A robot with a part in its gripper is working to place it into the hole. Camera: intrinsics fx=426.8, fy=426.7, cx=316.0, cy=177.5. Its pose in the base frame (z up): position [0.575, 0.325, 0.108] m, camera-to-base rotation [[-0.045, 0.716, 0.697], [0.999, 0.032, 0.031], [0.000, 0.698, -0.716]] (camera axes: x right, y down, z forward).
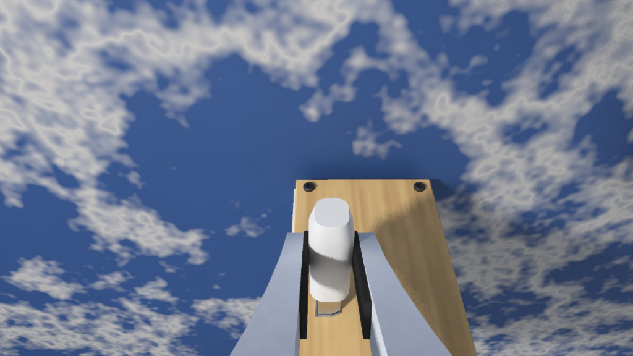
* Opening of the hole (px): (328, 303)
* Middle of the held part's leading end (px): (328, 303)
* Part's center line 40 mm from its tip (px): (331, 225)
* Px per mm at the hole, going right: 3.0
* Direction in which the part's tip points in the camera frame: [0.00, 0.72, 0.70]
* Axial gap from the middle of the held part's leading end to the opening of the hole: 0.2 mm
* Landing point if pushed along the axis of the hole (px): (328, 303)
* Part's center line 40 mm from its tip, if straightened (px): (331, 225)
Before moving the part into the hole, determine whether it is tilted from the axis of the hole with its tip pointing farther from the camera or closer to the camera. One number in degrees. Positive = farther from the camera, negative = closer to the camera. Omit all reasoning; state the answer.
0
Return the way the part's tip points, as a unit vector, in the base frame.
[1.00, 0.05, 0.00]
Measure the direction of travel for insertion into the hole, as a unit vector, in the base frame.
[1.00, 0.05, 0.00]
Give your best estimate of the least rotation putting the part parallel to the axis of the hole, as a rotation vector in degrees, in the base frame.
[0, 0, 0]
